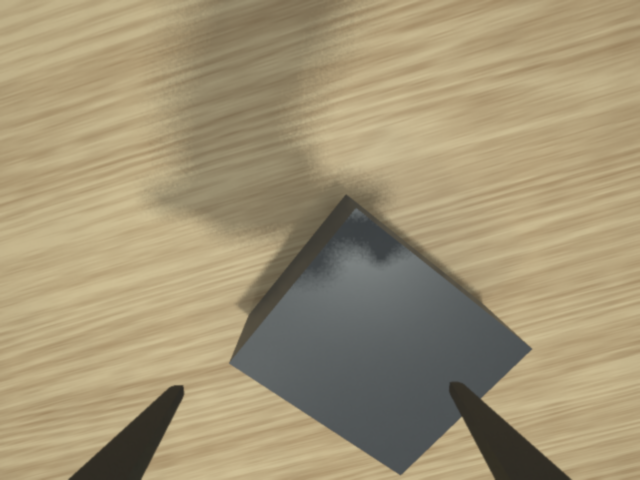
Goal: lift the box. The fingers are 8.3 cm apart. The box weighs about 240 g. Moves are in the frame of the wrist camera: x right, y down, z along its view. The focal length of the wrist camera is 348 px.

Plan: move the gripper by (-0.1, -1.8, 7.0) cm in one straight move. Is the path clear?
Yes

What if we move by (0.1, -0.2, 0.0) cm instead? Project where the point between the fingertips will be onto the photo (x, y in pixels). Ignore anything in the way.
(320, 382)

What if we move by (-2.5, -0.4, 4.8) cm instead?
(261, 334)

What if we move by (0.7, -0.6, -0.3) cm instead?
(340, 371)

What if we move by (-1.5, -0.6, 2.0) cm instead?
(278, 347)
